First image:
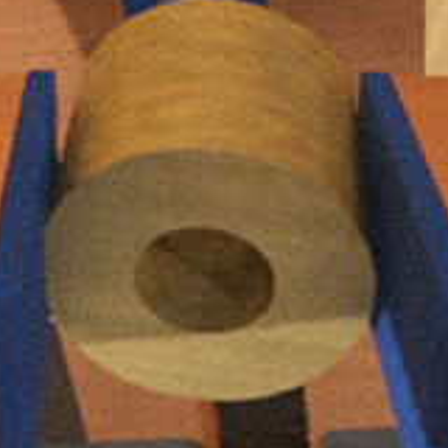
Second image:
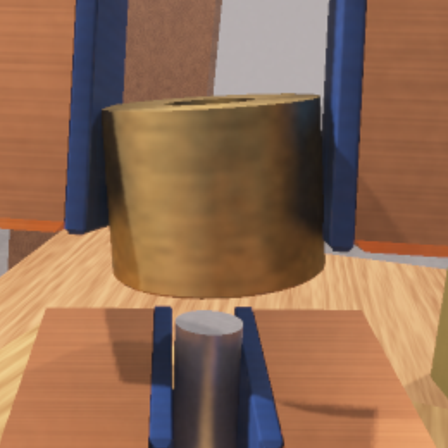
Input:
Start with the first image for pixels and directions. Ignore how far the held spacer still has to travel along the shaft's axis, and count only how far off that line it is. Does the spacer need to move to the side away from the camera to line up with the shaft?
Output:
No

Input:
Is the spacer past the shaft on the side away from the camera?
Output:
Yes

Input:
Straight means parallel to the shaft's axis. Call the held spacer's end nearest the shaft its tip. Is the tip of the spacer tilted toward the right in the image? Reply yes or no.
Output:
yes
